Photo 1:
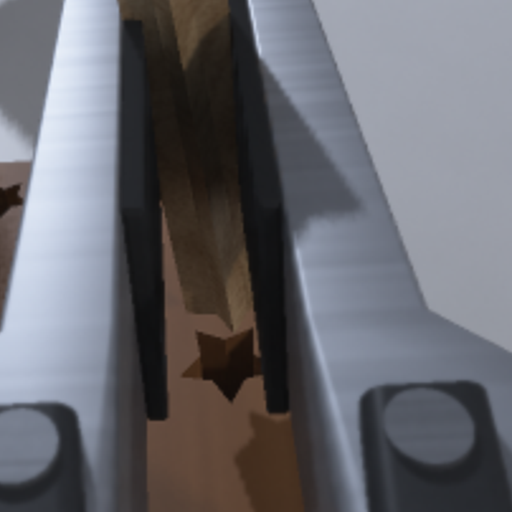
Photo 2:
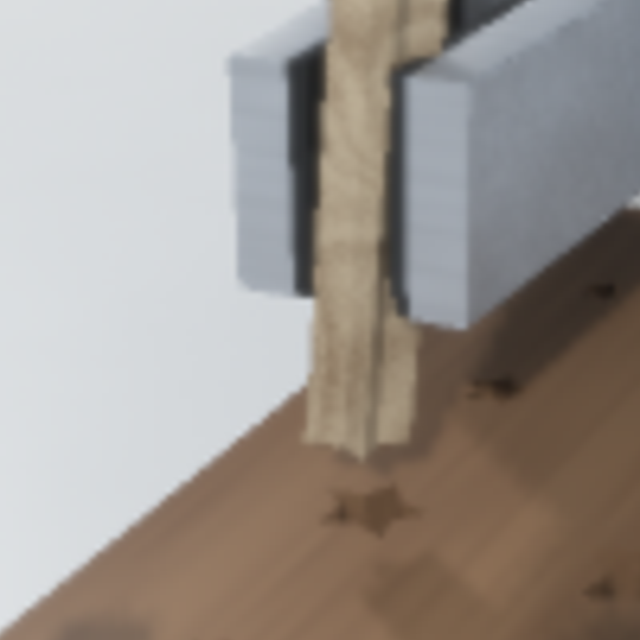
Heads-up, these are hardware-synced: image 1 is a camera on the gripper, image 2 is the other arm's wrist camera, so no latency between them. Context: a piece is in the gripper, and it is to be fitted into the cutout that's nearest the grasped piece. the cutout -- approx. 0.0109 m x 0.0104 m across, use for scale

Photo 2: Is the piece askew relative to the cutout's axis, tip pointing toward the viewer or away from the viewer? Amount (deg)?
away, 2°
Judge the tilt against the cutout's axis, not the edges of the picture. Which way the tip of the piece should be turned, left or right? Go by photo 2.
It should be turned to the right.
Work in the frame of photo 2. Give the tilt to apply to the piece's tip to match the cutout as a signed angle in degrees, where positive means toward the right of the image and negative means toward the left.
+5°
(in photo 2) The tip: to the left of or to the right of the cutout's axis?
left
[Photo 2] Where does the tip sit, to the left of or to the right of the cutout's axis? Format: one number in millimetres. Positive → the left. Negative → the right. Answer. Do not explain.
1.4
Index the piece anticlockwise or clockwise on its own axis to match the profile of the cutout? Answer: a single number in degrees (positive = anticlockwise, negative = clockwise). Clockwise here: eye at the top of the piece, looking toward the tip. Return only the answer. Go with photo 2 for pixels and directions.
0
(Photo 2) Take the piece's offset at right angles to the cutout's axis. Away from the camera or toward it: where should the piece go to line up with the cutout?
Away from it
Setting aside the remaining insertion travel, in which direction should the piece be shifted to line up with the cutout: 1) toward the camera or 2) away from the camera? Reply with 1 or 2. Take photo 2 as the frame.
2
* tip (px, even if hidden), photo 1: x=231, y=300
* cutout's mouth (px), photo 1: x=227, y=361
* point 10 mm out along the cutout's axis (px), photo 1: x=222, y=297
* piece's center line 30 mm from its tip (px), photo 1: x=189, y=82
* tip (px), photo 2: x=354, y=438
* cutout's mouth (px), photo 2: x=371, y=509
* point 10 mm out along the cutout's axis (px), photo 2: x=369, y=418
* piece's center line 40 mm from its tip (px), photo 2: x=382, y=41
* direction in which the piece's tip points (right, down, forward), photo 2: [-0.03, 0.89, 0.46]
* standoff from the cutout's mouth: 8.2 mm
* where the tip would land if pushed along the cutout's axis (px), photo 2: x=356, y=513
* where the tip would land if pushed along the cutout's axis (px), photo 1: x=234, y=351
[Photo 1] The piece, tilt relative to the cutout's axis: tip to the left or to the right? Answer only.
right
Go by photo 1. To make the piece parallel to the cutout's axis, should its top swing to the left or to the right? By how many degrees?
right, 5°
